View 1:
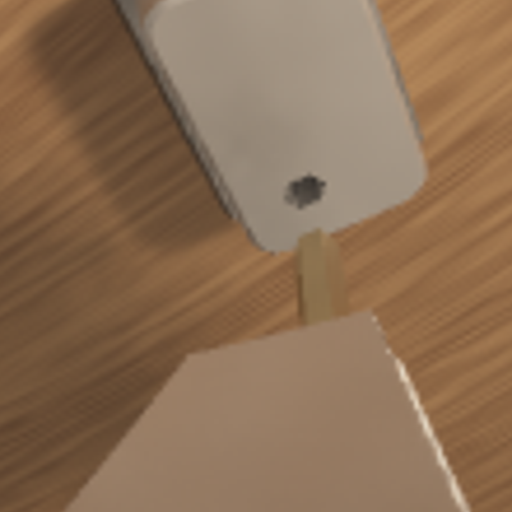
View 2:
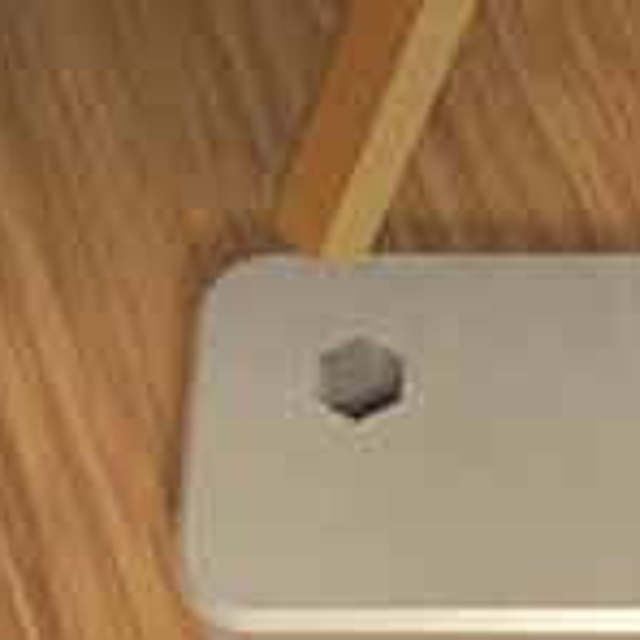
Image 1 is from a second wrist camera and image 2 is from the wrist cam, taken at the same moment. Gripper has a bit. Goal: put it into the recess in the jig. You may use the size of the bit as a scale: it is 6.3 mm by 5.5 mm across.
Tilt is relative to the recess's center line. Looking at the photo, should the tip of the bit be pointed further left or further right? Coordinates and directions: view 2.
It should be pointed further right.

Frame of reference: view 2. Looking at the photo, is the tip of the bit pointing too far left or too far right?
It's pointing too far left.

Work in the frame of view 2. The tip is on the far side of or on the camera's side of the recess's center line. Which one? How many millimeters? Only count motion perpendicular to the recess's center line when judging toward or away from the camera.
far side, 1.3 mm

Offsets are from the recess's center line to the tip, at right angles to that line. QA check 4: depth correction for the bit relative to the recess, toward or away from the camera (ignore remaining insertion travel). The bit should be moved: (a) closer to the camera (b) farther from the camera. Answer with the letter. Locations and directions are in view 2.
a

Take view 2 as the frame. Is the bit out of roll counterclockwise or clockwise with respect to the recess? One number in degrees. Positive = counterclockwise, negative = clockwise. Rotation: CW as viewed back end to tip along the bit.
0.0

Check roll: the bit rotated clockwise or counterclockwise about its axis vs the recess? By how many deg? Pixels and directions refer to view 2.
0.0°

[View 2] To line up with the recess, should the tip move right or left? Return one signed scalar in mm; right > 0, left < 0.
-0.5
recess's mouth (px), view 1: [304, 192]
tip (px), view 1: [315, 248]
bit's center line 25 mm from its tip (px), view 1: [324, 314]
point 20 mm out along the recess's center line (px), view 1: [342, 289]
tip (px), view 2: [318, 226]
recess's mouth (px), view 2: [359, 378]
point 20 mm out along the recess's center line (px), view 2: [276, 123]
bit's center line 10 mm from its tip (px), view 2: [369, 98]
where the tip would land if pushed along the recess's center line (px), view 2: [361, 360]
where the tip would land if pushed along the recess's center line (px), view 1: [295, 195]

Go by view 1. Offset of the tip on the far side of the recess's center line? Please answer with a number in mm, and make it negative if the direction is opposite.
0.0
